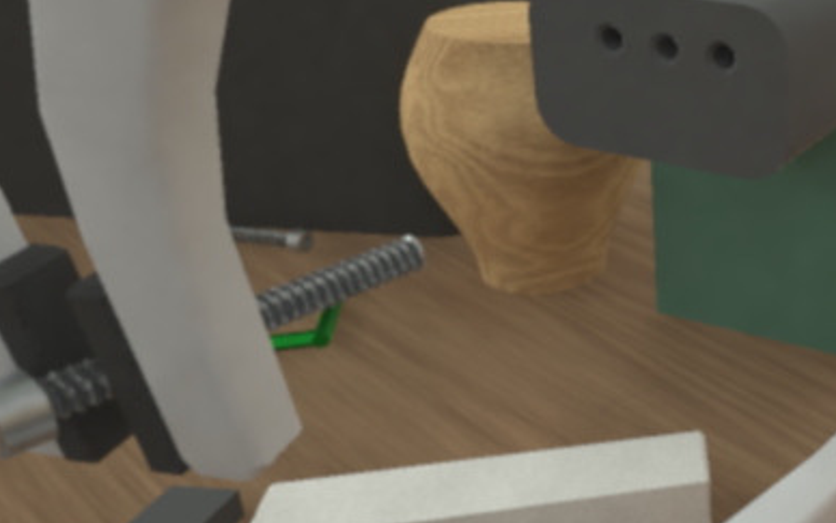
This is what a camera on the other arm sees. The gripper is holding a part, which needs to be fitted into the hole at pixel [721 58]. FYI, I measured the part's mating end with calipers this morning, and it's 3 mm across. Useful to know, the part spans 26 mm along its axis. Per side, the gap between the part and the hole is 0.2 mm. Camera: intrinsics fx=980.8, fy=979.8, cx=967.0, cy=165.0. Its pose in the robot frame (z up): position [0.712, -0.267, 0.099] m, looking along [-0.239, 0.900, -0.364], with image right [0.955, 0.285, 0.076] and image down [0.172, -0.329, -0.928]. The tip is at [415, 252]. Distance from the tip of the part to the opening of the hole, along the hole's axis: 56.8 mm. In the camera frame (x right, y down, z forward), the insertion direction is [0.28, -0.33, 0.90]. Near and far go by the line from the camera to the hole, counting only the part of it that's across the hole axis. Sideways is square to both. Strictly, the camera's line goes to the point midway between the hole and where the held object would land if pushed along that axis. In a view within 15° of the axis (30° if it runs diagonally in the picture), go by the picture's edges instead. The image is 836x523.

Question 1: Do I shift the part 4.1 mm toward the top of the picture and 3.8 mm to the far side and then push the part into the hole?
Not yet. Tilt the part's rear end 5° toward the bottom of the picture and 12° to the near side, pivoting on its tip. Then make that move, and push it straight in.
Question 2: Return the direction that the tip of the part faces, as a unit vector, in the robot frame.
[0.22, 0.97, 0.03]
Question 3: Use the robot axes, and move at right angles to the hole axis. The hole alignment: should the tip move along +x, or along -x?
-x
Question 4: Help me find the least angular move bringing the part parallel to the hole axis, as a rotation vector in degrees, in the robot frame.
[-2, 0, 13]
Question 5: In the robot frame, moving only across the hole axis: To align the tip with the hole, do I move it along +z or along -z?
+z
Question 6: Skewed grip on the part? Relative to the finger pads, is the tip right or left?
Right
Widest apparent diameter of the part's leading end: 37 px
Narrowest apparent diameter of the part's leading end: 18 px
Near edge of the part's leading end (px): [423, 247]
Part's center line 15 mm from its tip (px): [201, 337]
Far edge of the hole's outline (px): [711, 62]
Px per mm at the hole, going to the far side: 6.4
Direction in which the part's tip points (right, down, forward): [0.49, -0.31, 0.81]
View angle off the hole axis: 33°
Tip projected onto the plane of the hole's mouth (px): [758, 75]
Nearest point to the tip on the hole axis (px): [357, 222]
